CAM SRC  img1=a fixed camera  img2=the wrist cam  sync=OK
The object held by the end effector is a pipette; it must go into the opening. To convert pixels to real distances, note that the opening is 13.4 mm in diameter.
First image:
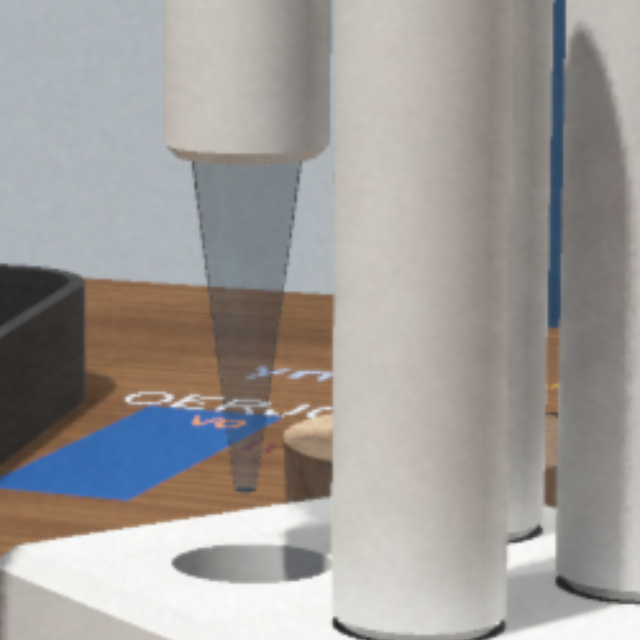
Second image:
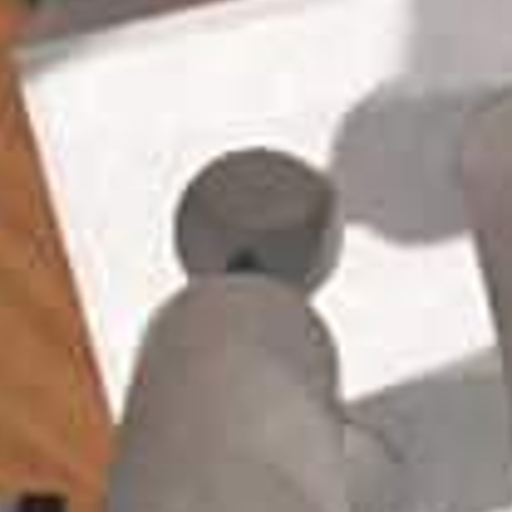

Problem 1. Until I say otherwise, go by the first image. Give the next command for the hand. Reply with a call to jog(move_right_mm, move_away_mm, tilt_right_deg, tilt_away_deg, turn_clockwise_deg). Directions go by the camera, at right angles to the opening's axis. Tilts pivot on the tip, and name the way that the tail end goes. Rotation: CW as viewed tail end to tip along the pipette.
jog(0.6, 0.7, 0, 0, 0)
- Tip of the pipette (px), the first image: (245, 489)
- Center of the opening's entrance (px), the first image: (252, 563)
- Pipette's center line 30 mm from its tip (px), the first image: (246, 126)
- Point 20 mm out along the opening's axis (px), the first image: (252, 325)
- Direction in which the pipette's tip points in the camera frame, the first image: [0.00, 0.99, 0.16]
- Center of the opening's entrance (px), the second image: (258, 232)
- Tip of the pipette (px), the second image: (246, 259)
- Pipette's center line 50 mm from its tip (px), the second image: (227, 486)
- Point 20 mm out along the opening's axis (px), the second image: (253, 302)
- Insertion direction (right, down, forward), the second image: [0.00, -0.36, 0.93]
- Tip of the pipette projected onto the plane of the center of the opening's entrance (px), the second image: (247, 238)
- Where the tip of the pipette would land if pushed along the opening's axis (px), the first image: (244, 565)
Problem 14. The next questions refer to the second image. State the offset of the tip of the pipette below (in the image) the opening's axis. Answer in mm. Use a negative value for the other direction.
+0.5
